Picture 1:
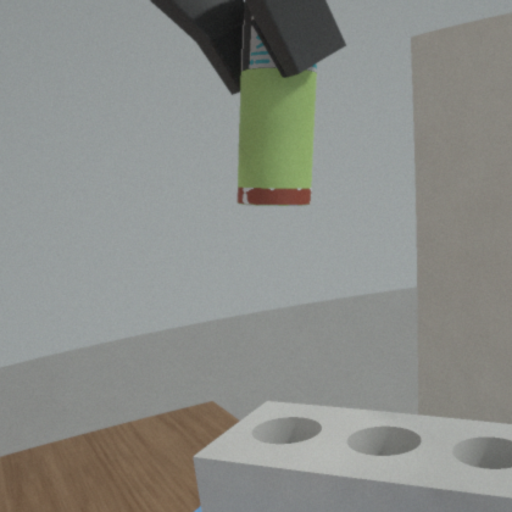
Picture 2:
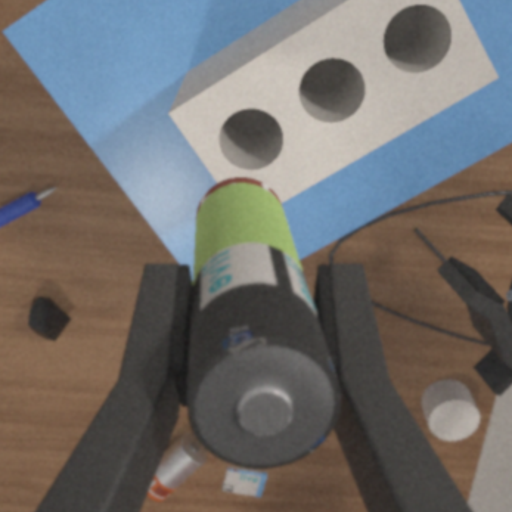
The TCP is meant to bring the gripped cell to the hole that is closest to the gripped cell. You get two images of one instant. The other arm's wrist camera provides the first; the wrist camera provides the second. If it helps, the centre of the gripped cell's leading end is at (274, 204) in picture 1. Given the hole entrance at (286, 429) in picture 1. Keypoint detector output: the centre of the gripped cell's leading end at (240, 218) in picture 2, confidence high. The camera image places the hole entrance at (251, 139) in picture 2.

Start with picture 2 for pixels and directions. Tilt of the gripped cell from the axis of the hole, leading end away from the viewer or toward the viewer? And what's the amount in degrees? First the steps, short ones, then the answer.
If it were straight, the gripped cell would be seen about 25° from end-on
It's seen about 22° from end-on
Its back end leans 25 - 22 = 3° toward the viewer, so its leading end points away from the viewer
Answer: Away, 3°
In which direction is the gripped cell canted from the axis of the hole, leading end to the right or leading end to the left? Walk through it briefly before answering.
Leading end at (240, 218)
50 mm back along its center line: (254, 329)
If it were straight, that would be at (234, 345)
The difference has a component of 20.0 px to the right
At about 6.05 px/mm, that's 20.0 / 6.05 = 3.3 mm
Its back end leans asin(3.3 / 50) = 4° that way, so its leading end points to the left
Answer: Left
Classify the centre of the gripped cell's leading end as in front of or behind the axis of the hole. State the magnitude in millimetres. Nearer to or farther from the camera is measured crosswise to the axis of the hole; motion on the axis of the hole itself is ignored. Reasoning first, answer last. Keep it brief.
Picture 2: leading end at (240, 218), hole at (251, 139)
Picture 1: leading end at (274, 204), hole at (286, 429)
Let g be the gap along the axis, d the offset away from picture 2's camera, and s the offset to the right in picture 2
s ≈ -2.5 mm
In picture 2 it looks 18.7 mm out along the axis: 0.31 g + 0.95 d + 0.02 s = 18.7
In picture 1 it looks 64.9 mm out along the axis: 0.93 g - 0.18 d - 0.33 s = 64.9
Solving: g = 68.4 mm, d = -2.6 mm
Answer: In front, 2.6 mm
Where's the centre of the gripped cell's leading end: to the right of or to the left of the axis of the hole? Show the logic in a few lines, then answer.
Leading end at (240, 218), hole at (251, 139)
Gap along the axis ≈ 68.5 mm
Pushed straight in, it lands at (244, 132)
Its miss has a component of 7.4 px to the left
Scale that way ≈ 2.96 px/mm
Offset = 7.4 / 2.96 = 2.5 mm
Answer: Left
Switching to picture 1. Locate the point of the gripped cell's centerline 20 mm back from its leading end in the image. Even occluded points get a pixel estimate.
(276, 135)
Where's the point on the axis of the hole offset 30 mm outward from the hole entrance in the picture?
(279, 335)
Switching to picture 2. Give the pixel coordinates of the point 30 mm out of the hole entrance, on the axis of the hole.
(250, 171)
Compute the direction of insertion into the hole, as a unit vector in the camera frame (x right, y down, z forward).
[0.00, -0.35, 0.94]
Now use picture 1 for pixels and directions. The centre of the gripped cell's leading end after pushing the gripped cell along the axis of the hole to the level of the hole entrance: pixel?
(289, 425)
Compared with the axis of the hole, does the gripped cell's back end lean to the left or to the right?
Right
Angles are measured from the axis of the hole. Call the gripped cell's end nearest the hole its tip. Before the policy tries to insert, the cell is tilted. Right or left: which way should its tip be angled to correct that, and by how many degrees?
Right, 5 degrees
